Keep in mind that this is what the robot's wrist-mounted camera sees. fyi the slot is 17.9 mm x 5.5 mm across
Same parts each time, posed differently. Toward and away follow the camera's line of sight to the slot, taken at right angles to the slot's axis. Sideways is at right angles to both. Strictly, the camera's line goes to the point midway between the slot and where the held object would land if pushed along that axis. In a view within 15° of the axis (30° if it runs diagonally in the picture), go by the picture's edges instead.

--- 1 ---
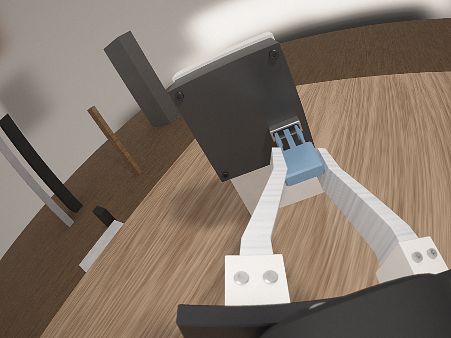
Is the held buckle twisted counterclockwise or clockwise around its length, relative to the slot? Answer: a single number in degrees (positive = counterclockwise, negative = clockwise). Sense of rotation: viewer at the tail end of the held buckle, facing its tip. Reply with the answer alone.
0
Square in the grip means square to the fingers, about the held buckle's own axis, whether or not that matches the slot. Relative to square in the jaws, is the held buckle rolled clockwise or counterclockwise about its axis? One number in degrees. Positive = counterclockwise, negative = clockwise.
25
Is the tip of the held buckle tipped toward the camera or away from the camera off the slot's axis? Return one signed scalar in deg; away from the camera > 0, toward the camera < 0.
0
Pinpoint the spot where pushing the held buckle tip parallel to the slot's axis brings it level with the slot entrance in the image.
(286, 131)

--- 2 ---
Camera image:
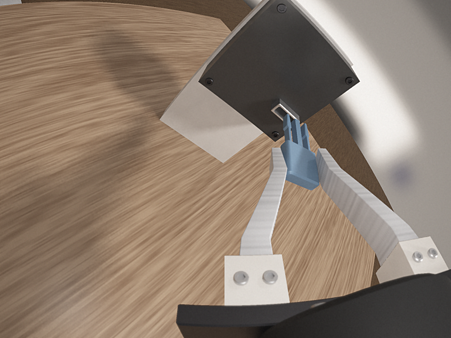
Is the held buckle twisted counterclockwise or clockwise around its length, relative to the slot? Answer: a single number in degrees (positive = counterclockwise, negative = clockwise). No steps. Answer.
12
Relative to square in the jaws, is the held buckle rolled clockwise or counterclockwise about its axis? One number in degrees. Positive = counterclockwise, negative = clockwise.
-26
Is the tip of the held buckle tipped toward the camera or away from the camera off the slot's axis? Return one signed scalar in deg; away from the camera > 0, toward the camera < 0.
-6
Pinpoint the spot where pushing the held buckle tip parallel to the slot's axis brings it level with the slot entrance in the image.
(293, 109)

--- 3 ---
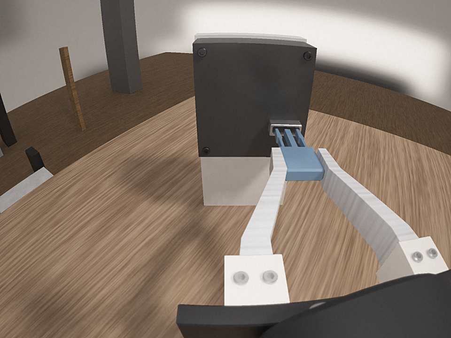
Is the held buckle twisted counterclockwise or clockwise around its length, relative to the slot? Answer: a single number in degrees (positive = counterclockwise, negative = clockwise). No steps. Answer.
0
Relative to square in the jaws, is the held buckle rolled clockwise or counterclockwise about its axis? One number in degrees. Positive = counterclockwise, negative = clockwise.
0
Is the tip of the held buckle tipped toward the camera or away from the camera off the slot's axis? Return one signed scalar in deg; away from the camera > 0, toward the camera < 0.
0
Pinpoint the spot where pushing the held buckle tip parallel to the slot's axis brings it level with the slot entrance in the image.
(286, 130)

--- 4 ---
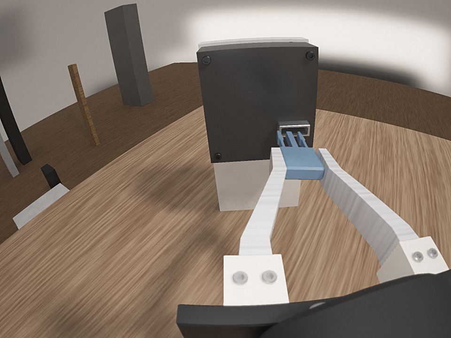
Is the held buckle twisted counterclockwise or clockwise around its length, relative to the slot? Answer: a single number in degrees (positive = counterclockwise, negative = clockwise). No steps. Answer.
-5
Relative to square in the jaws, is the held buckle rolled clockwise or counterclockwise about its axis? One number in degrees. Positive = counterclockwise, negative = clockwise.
0
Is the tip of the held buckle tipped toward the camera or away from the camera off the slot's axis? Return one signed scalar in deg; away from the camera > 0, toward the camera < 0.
2
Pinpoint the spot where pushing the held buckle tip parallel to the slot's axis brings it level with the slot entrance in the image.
(287, 132)

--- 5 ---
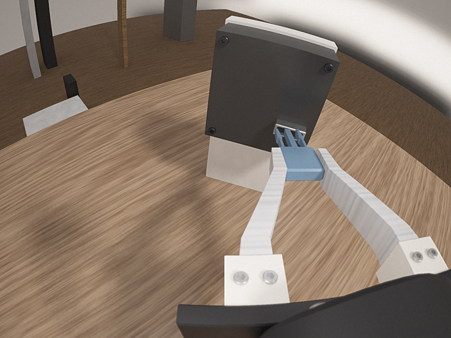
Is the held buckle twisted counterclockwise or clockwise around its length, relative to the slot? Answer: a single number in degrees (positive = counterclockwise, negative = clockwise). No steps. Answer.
9
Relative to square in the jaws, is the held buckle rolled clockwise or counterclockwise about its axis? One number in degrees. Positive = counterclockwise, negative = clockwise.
0
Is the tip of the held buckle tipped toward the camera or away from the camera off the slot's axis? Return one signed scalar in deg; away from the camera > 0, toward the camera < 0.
7
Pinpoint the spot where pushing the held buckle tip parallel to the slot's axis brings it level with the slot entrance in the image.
(286, 129)
